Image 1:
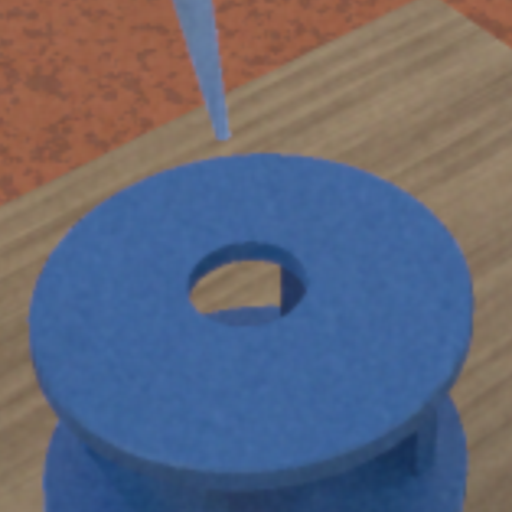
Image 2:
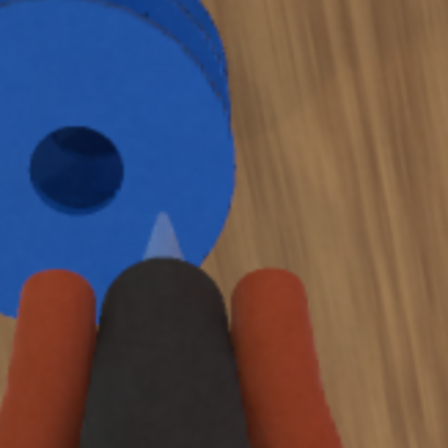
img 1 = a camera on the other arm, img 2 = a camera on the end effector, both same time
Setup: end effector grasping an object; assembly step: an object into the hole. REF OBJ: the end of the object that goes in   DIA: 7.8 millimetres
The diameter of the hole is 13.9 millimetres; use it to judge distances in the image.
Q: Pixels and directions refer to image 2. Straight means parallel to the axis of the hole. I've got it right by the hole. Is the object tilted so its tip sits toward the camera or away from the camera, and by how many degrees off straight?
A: Tip away from the camera, 8°
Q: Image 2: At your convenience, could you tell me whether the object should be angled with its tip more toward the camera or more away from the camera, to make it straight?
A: Toward
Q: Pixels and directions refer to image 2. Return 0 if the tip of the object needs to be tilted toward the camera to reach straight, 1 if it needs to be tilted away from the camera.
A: 0
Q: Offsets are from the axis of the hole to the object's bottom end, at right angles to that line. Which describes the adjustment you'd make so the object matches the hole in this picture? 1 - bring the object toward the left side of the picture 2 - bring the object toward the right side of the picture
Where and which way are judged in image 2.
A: 1
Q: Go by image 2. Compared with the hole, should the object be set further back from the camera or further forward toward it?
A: Further forward
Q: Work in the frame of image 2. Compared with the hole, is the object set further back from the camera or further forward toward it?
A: Further back
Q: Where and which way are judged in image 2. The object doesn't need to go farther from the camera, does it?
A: No, it doesn't.
